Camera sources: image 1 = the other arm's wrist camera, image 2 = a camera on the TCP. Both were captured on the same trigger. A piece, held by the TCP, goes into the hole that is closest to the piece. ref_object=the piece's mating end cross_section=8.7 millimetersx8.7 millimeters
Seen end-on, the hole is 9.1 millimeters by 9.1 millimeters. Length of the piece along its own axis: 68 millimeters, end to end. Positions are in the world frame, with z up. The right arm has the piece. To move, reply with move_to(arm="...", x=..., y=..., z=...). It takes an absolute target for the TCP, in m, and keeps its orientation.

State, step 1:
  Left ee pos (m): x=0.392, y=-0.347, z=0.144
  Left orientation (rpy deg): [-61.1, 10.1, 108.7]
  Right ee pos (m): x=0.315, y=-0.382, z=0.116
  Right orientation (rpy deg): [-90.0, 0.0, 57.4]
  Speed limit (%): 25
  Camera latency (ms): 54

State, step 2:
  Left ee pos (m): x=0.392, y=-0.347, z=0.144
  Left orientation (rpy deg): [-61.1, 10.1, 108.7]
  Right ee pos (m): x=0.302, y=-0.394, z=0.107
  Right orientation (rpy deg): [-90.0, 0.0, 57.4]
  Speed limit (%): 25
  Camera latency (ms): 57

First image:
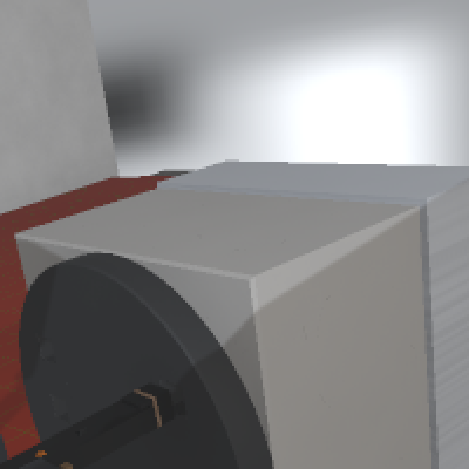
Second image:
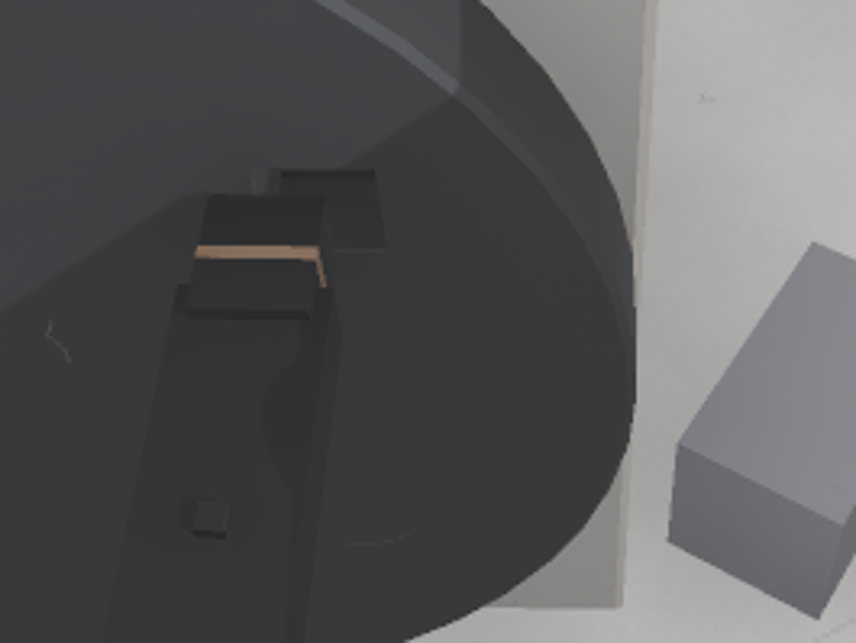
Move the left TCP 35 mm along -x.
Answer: move_to(arm="left", x=0.357, y=-0.347, z=0.144)
